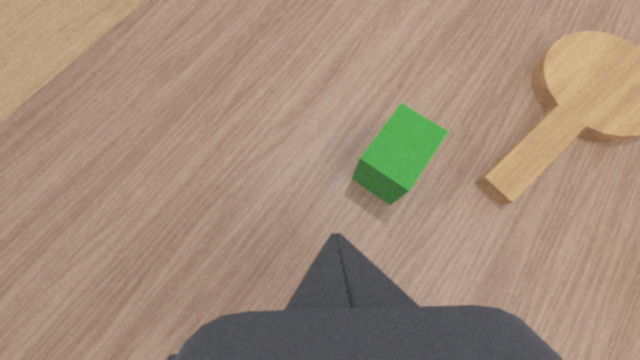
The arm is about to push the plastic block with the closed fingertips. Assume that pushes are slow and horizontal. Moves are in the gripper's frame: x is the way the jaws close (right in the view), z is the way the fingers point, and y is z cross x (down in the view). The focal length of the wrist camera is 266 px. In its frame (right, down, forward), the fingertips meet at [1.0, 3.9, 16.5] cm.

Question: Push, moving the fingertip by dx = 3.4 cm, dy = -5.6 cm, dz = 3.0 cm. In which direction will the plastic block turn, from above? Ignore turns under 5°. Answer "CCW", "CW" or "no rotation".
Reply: CW

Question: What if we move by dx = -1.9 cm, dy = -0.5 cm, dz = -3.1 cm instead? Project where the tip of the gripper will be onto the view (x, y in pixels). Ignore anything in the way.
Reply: [302, 260]

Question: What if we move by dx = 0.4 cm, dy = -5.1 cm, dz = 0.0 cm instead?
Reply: [341, 160]

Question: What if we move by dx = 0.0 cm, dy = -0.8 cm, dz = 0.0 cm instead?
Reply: [335, 231]

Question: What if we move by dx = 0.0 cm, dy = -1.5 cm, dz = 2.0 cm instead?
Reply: [333, 209]
